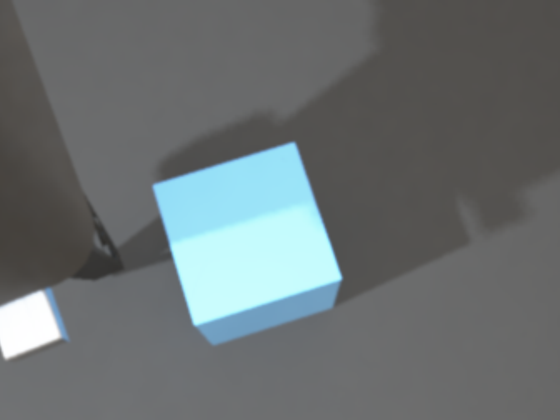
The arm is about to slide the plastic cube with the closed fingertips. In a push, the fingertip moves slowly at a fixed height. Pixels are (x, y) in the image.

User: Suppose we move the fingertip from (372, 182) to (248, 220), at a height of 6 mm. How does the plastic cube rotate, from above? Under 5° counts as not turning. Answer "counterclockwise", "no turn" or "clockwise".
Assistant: counterclockwise
